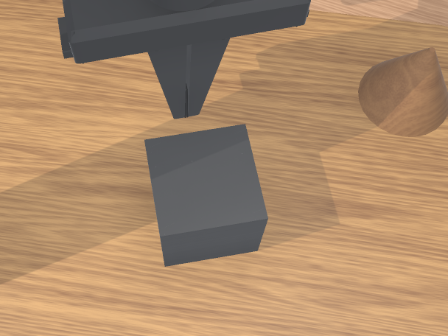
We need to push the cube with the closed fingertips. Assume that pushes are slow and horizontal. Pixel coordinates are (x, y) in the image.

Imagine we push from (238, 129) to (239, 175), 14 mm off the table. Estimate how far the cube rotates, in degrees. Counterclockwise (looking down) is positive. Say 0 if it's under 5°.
-12
